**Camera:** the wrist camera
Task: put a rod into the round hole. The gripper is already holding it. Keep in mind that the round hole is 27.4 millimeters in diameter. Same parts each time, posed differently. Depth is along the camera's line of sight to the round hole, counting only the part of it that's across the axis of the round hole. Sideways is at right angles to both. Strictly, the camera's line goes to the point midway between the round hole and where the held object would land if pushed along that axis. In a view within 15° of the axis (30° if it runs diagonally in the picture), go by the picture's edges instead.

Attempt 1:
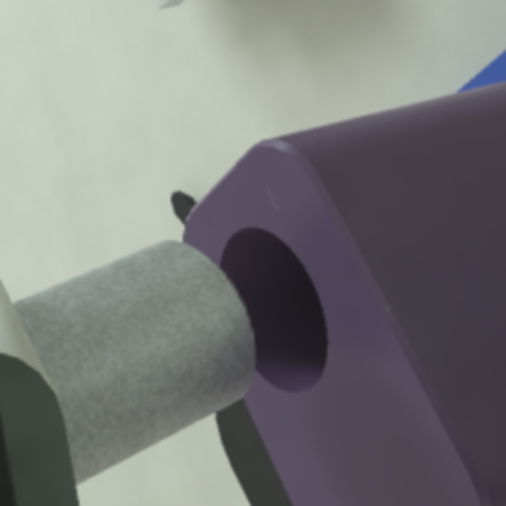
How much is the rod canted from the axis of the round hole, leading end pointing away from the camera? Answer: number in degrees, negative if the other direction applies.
5
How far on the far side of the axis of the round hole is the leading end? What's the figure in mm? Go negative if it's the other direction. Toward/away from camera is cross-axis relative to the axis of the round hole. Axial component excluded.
-0.9
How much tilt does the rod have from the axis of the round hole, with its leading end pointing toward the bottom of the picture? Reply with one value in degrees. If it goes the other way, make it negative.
-6
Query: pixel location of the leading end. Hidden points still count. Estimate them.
[201, 317]

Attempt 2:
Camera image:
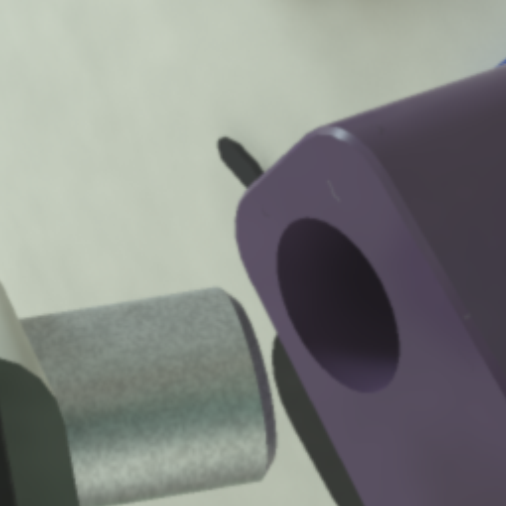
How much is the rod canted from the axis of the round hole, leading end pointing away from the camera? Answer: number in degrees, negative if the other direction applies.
-15
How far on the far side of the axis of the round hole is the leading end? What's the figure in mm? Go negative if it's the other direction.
-3.5
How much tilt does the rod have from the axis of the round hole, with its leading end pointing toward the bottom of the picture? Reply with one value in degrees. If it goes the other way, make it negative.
12
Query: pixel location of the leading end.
[249, 379]

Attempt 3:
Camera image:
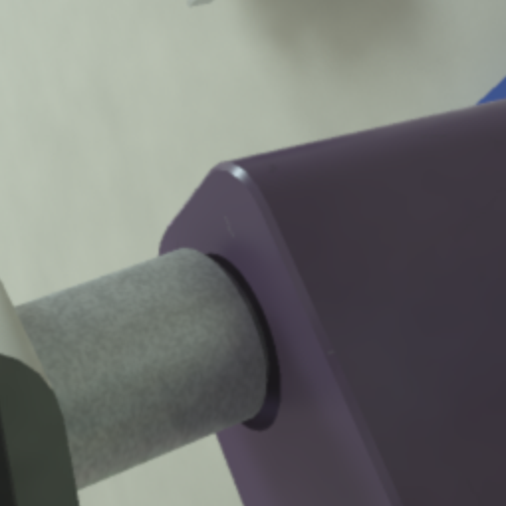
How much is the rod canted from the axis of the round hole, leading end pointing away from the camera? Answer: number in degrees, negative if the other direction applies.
4
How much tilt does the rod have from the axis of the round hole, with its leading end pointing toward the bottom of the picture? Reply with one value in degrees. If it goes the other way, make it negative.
-5
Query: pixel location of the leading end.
[221, 329]

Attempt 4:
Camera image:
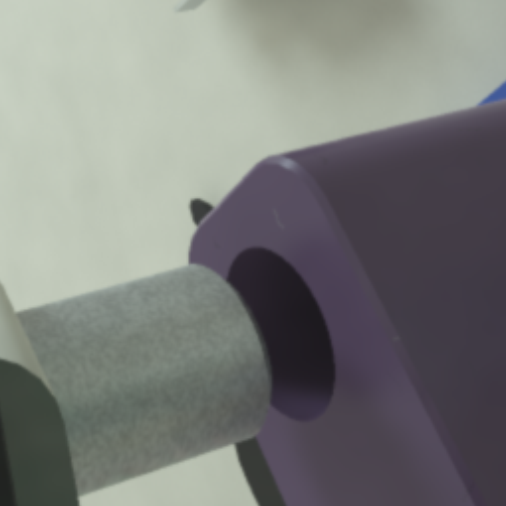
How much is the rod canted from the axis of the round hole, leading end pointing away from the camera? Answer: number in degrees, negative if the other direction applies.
0
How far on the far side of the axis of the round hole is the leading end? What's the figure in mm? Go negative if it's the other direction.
0.1
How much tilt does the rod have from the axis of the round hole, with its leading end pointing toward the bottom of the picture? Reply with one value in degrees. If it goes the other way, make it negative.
0
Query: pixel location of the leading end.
[225, 347]

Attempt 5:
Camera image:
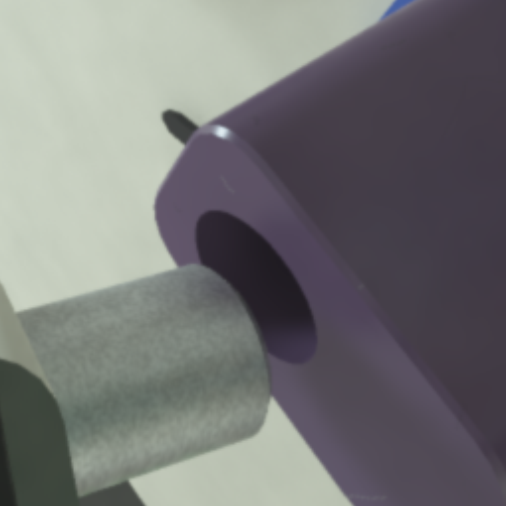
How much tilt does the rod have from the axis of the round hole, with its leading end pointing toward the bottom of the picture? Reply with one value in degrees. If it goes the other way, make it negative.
14
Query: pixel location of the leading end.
[225, 347]

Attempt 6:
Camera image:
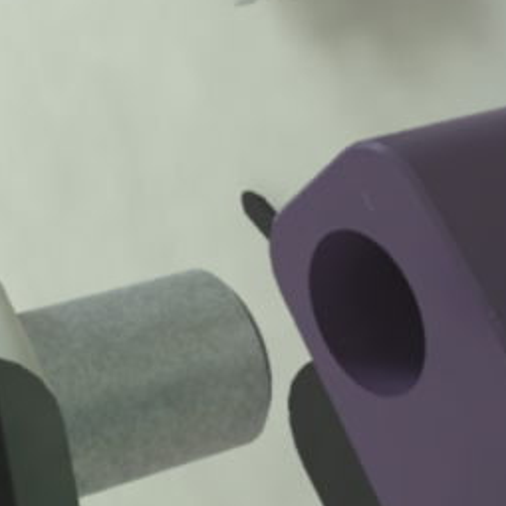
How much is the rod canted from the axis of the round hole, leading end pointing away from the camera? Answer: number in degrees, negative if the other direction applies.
0
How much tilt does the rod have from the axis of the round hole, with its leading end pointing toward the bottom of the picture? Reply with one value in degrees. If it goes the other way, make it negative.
1
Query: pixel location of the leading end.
[226, 352]

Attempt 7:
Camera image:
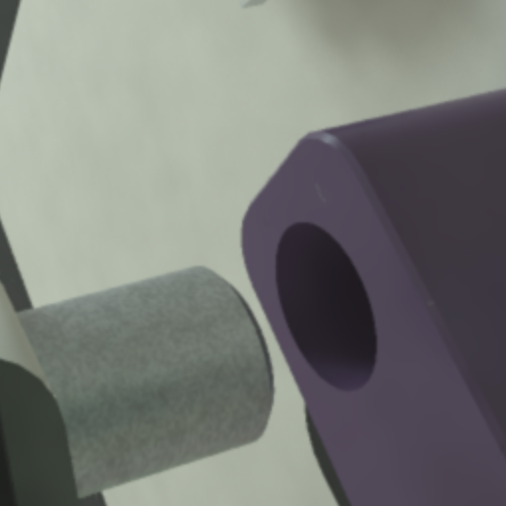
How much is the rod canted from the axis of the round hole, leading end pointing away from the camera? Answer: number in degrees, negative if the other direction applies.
2
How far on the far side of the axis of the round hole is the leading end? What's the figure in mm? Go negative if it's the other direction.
-4.3
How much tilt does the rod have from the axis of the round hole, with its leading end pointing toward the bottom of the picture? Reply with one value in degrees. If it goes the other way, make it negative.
0
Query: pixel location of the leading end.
[230, 350]

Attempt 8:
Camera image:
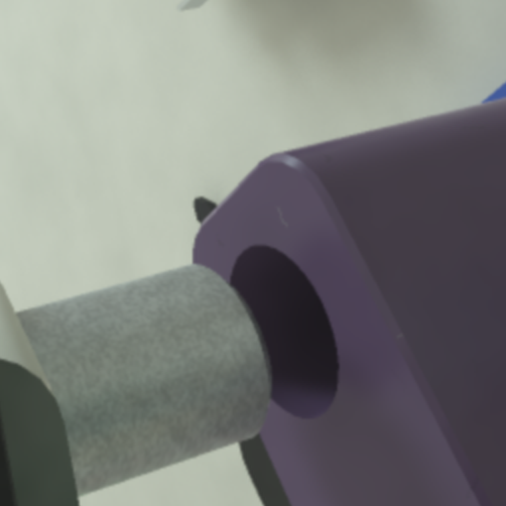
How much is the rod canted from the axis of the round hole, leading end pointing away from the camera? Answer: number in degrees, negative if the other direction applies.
0
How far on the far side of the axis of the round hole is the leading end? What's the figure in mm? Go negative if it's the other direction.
0.0
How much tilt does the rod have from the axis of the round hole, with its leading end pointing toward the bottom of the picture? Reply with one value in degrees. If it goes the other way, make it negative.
0
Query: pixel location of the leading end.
[225, 347]
